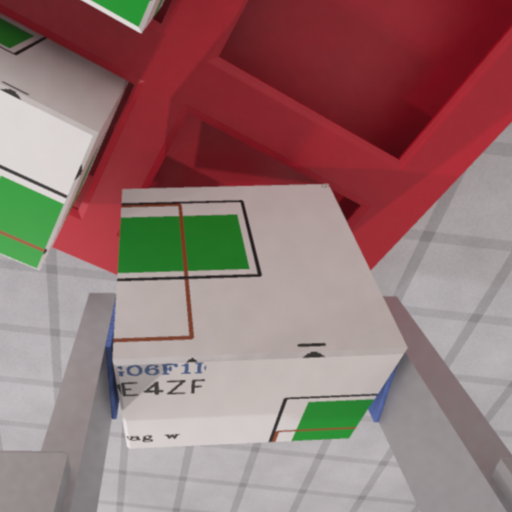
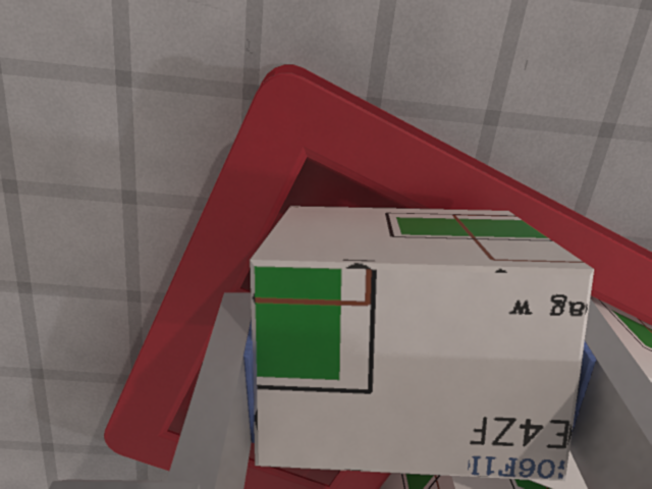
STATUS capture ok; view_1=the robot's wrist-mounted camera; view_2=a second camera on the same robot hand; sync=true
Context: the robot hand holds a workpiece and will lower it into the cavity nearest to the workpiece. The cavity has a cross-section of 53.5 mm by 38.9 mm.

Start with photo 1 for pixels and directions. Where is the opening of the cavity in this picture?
[239, 220]

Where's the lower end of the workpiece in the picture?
[220, 238]

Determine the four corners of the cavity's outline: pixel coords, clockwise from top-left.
[188, 114], [362, 206], [280, 303], [125, 233]

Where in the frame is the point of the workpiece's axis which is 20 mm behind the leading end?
[230, 295]

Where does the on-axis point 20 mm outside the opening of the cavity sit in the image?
[245, 260]

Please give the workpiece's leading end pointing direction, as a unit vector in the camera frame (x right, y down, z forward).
[-0.05, -0.70, 0.71]

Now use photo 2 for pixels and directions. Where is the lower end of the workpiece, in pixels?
[394, 280]

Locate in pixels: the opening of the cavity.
[367, 271]

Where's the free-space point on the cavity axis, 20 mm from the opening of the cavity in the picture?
[376, 313]

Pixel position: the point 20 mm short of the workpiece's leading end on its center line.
[400, 310]

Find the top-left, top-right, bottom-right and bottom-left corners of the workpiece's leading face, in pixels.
[294, 209], [504, 213], [491, 349], [294, 342]

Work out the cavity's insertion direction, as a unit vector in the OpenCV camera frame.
[-0.03, -0.42, 0.91]

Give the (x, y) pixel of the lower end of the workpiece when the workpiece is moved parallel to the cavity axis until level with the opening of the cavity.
[390, 266]

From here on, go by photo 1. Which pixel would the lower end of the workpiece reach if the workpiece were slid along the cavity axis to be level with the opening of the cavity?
[219, 224]

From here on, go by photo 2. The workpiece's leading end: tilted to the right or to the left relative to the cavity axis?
right

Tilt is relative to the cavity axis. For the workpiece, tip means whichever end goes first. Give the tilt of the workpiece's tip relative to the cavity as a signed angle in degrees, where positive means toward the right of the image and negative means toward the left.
+2°

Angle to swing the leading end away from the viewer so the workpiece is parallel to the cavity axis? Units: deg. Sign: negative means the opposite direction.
-12

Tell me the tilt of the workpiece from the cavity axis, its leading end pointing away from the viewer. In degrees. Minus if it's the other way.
12

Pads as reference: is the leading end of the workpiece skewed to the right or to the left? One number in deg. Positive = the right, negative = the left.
3

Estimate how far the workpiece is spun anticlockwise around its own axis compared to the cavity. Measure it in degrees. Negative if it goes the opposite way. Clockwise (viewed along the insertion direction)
27

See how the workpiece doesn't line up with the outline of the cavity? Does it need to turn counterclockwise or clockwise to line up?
clockwise

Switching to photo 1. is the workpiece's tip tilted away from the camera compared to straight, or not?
no

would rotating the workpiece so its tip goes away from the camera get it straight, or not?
yes
